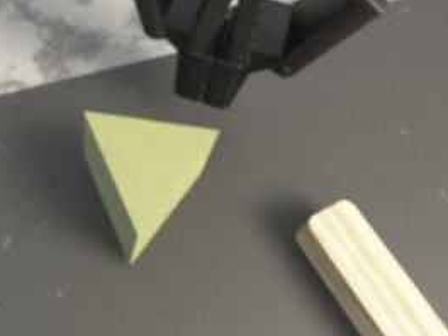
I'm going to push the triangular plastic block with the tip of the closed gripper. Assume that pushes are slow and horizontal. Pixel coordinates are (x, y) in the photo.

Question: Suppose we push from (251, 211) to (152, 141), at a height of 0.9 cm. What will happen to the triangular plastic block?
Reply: It slides, and turns counterclockwise by about 70° (seen from above).
